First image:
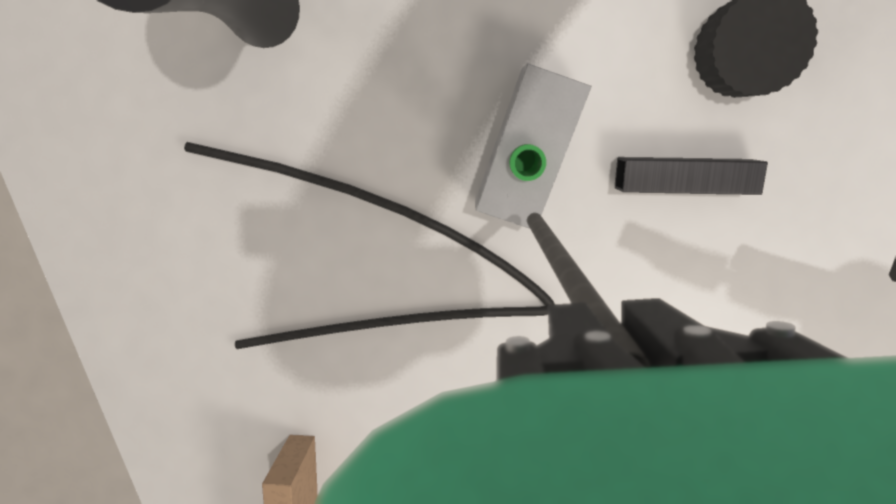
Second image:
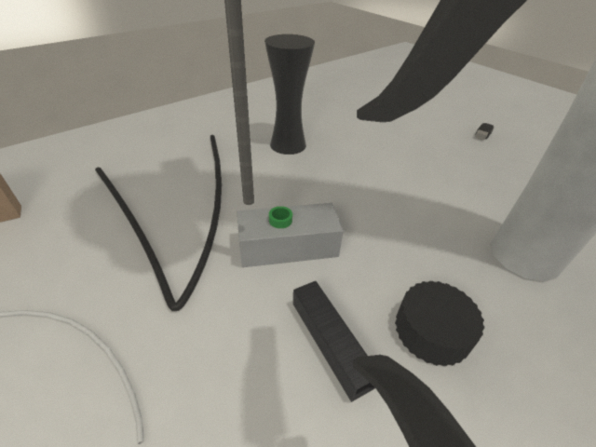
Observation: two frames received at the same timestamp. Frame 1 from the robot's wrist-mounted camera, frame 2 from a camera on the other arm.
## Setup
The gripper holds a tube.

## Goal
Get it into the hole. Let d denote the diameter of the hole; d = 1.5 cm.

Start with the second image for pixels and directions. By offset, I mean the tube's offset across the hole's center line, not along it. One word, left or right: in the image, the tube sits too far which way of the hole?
left
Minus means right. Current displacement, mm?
24.7 mm
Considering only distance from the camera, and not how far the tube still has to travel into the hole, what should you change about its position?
Move it farther from the camera
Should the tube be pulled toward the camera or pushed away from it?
pushed
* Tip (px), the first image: (534, 220)
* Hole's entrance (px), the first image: (528, 163)
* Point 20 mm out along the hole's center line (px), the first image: (532, 166)
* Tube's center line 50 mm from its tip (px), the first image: (549, 243)
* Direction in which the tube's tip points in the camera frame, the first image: [0.04, -0.26, 0.97]
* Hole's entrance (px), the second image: (280, 213)
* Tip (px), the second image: (248, 201)
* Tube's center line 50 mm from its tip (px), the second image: (244, 142)
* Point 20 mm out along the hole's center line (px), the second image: (280, 194)
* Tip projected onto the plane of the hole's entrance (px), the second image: (250, 224)
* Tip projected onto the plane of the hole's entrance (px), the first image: (529, 212)
